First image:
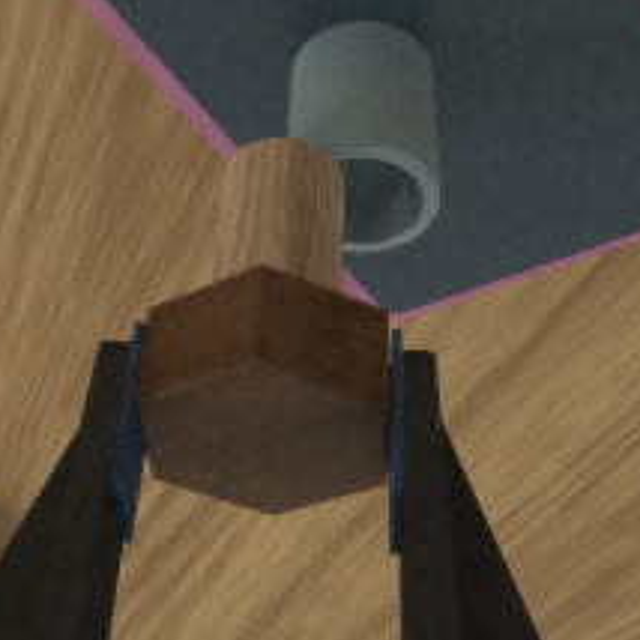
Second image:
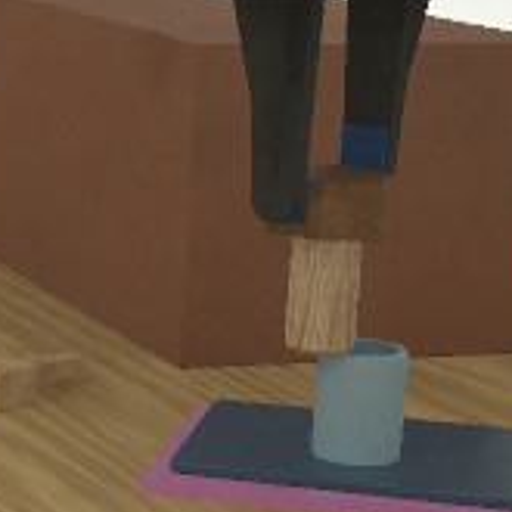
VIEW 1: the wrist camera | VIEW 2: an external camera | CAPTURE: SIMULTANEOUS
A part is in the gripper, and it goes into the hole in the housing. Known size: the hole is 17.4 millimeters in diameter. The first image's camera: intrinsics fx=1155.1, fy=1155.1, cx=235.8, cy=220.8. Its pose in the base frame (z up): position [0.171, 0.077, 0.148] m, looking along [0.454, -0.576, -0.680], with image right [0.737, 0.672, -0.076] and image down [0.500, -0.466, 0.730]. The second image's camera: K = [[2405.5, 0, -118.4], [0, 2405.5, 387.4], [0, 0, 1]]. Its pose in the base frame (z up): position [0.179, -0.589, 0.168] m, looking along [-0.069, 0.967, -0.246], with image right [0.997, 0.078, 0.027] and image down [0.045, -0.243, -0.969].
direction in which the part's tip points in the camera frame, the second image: [-0.03, 0.97, 0.25]

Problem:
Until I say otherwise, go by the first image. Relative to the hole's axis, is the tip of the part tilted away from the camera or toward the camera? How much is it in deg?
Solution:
0.0°
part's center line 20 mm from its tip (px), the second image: (325, 269)

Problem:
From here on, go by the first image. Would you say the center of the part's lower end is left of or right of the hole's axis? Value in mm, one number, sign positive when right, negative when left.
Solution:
-11.0

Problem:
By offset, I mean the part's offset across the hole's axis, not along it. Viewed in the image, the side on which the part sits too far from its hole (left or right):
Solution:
Left
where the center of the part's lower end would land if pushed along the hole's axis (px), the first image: (283, 175)
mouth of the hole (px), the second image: (363, 347)
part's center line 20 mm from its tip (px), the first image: (275, 287)
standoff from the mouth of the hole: 0.1 mm

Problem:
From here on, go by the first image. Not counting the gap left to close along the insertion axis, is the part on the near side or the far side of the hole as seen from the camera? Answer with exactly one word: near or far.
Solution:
near

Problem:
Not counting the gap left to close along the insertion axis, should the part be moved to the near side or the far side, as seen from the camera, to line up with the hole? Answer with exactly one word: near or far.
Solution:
far
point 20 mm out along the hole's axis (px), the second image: (369, 268)
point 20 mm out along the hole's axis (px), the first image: (361, 314)
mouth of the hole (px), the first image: (361, 202)
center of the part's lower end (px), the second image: (319, 348)
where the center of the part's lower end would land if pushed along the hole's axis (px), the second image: (319, 349)
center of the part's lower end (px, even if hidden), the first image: (283, 175)
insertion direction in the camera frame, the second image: [-0.03, 0.97, 0.25]
